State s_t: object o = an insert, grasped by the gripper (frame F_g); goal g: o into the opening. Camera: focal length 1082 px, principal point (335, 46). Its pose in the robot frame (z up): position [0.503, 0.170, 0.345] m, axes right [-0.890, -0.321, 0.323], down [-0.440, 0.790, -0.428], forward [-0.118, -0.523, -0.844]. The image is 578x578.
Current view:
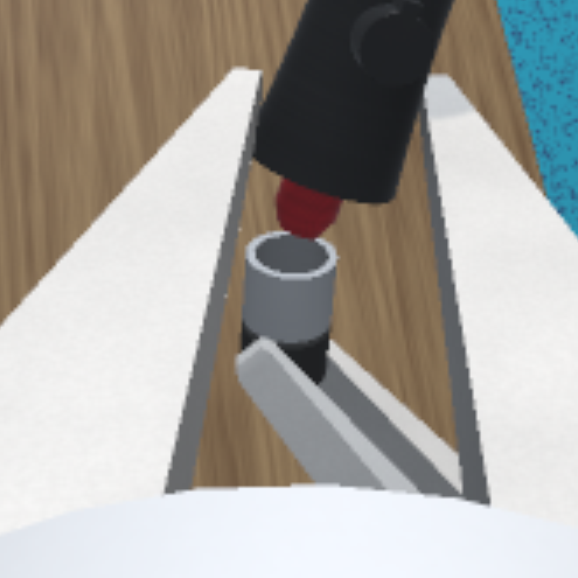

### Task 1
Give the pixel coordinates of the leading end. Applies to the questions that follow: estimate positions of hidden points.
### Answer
(298, 229)
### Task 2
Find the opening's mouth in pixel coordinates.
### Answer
(291, 253)
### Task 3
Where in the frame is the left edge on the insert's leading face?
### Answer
(277, 222)
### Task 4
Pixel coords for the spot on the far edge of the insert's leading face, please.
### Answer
(297, 221)
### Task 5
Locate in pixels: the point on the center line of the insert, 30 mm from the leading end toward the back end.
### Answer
(357, 65)
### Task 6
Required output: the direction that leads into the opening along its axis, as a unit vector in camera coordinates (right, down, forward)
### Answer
[-0.08, 0.94, 0.34]
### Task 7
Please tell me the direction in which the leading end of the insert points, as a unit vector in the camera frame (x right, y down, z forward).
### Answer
[-0.33, 0.93, 0.16]
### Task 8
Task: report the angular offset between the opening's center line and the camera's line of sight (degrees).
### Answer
59.1 degrees
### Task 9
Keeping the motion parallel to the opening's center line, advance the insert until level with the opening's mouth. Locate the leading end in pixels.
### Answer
(296, 250)
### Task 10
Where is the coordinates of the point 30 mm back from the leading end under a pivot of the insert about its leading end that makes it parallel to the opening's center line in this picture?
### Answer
(311, 64)
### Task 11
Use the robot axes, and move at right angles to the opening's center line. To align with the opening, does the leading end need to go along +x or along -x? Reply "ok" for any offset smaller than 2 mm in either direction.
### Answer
ok
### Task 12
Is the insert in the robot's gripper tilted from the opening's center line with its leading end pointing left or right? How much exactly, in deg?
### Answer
Left, 14.6 degrees
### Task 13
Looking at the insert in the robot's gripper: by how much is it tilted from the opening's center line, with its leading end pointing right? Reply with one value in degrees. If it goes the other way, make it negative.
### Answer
-14.6
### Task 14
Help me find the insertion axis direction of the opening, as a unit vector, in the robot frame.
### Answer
[-0.38, 0.59, -0.71]
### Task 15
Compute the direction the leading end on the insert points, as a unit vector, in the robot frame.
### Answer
[-0.13, 0.76, -0.64]
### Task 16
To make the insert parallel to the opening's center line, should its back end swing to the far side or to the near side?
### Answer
Near side
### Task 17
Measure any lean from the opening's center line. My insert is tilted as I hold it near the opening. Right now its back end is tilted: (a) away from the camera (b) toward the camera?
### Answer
a
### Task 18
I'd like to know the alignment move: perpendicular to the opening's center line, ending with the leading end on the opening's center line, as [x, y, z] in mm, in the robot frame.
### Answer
[0.6, 1.2, 0.6]
